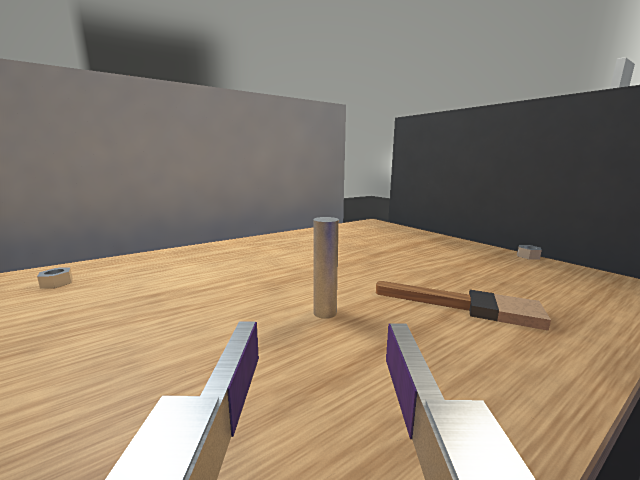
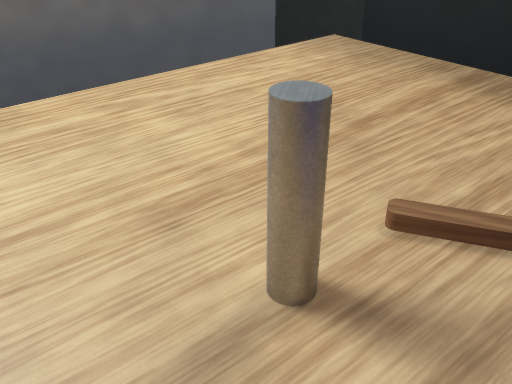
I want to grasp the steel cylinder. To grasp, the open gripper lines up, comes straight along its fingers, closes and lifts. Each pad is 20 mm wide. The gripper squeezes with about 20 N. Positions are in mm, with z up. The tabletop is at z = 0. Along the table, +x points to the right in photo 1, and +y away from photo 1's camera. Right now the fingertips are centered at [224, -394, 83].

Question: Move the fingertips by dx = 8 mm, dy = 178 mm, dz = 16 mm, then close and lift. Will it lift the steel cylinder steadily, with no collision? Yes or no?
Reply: Yes

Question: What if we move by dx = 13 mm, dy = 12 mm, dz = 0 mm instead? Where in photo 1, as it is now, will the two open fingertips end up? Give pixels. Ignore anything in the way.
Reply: [287, 326] and [407, 328]

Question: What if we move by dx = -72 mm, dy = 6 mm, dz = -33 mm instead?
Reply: [121, 390] and [238, 392]

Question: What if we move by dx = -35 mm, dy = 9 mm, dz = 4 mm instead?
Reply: [189, 322] and [311, 323]

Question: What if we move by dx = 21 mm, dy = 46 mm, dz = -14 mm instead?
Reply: [306, 317] and [403, 318]

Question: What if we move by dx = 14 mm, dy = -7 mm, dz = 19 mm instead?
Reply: [284, 311] and [425, 313]

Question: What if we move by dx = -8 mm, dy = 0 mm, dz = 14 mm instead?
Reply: [240, 313] and [372, 315]

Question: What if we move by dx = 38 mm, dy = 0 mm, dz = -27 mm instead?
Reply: [337, 388] and [461, 390]

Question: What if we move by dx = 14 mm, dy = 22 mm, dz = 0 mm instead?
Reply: [292, 316] and [404, 318]
